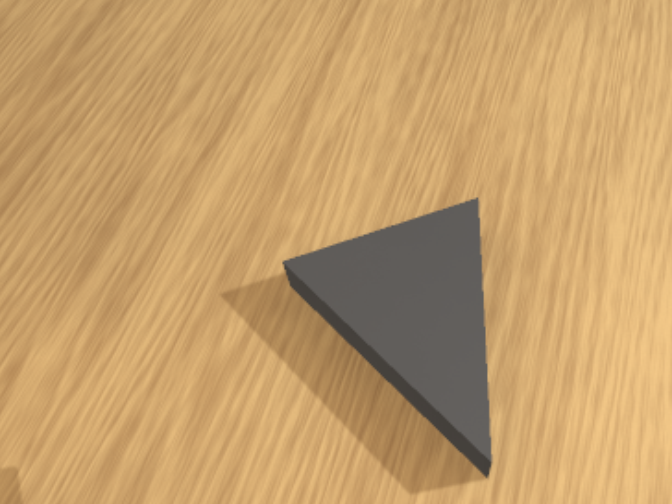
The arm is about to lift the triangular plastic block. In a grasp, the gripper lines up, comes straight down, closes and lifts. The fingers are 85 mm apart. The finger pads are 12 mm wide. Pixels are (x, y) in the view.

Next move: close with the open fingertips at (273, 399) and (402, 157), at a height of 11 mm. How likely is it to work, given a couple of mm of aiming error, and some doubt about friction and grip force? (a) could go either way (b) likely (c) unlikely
a
